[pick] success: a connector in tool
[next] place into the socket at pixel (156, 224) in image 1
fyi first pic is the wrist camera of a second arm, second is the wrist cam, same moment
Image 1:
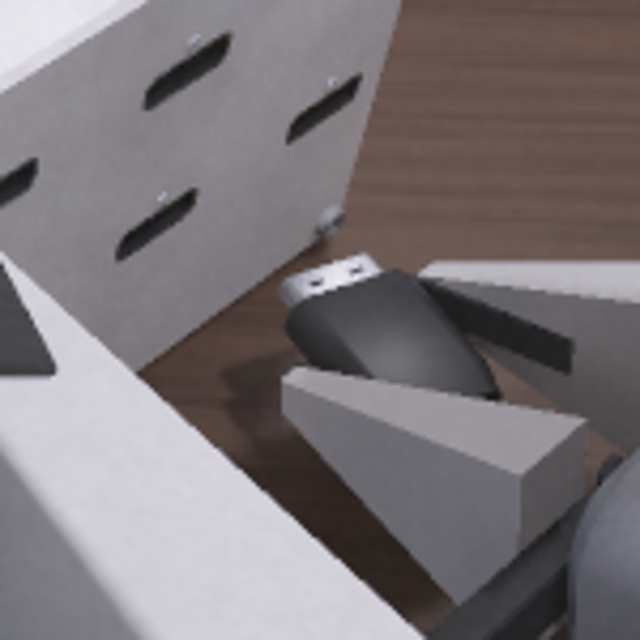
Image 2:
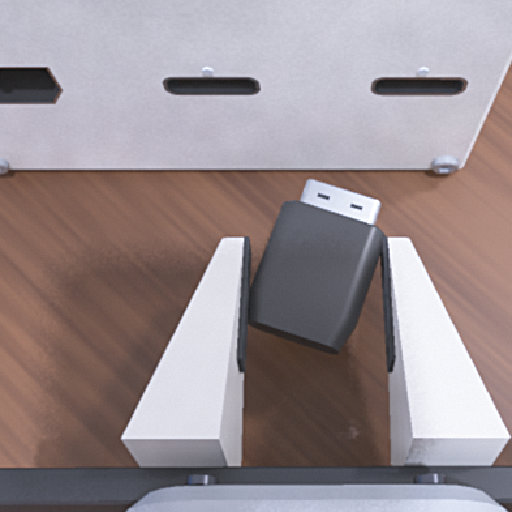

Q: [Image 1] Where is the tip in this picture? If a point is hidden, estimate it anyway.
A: [323, 274]
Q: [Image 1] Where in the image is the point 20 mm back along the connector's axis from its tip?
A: [397, 363]
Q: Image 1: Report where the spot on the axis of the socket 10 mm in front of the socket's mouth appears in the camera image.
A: [208, 261]
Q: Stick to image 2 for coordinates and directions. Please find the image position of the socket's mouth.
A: [211, 86]
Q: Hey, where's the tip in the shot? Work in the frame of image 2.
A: [344, 193]
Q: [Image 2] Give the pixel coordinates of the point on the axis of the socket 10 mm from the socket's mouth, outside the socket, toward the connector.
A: [209, 133]
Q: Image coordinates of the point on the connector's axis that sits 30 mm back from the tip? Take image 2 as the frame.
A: [295, 327]
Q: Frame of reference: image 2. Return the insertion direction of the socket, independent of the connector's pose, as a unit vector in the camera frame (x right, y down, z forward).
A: [0.00, -0.96, 0.29]
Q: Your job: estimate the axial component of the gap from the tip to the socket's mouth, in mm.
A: 15 mm
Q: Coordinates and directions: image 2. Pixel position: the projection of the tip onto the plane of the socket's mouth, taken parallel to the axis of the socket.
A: [343, 129]
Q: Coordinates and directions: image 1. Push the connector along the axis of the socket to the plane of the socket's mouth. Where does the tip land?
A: [248, 222]
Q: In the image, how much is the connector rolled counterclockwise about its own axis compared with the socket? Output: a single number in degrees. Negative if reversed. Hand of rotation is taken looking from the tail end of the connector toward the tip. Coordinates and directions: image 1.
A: 0
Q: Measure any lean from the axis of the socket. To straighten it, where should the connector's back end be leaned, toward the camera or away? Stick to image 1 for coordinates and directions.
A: It should be leaned away from the camera.
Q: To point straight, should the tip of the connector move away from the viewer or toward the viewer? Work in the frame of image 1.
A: toward
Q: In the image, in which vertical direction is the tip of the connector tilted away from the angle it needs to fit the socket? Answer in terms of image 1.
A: Up
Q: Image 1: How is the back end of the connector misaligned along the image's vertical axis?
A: Tilted down
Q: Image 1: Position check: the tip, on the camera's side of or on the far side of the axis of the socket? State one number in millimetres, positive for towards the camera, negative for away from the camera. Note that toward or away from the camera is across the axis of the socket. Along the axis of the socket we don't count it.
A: -29
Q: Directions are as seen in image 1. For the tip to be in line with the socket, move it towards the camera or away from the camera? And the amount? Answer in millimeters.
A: towards, 29 mm
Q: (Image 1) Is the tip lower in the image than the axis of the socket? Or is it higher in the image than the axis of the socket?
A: higher
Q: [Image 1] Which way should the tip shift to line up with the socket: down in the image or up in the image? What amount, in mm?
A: down, 8 mm
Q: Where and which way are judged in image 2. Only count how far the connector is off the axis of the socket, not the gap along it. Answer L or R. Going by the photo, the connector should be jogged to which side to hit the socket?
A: L
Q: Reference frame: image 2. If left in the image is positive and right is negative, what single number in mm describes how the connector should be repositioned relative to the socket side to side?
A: +26 mm
